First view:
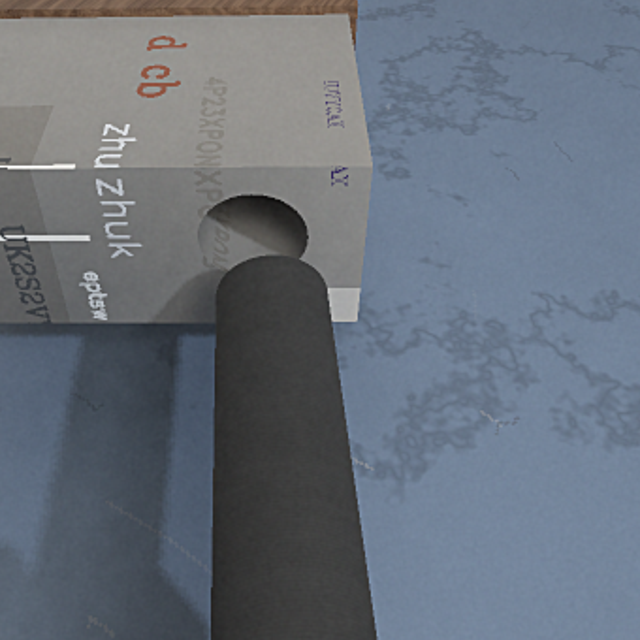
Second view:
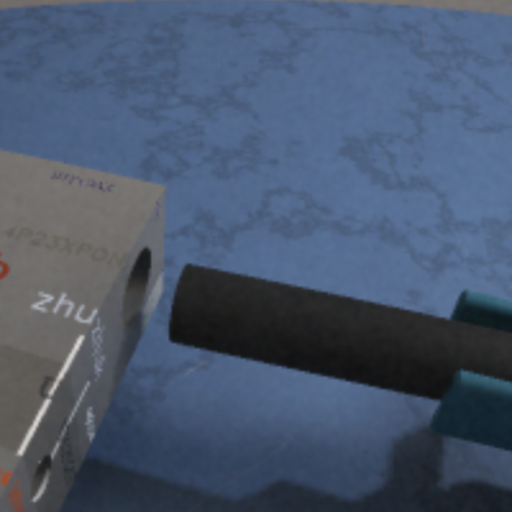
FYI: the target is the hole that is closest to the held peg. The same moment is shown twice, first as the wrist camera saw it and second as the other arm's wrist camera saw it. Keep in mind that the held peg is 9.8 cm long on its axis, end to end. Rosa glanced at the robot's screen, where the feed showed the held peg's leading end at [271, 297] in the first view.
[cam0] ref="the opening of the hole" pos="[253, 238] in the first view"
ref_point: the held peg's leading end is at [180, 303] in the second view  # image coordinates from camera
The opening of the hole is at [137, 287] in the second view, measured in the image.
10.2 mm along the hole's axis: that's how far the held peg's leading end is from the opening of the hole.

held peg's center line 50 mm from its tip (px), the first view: [288, 557]
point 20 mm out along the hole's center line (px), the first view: [250, 316]
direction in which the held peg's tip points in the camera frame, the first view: [-0.02, -0.65, 0.76]
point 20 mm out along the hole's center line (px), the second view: [215, 308]
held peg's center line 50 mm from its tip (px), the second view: [375, 345]
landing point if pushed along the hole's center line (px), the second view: [141, 292]
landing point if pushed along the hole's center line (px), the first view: [271, 259]

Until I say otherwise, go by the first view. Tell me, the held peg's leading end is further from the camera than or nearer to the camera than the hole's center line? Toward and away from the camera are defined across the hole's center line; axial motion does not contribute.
further

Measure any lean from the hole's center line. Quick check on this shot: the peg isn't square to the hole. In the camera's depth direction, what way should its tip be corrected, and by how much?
Toward the camera, 2°

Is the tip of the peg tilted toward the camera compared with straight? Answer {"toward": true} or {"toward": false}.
{"toward": false}

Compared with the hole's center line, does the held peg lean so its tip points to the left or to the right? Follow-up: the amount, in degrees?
left, 2 degrees

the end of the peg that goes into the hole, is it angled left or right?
left

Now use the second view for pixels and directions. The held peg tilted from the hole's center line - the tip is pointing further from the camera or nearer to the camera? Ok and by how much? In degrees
0 degrees
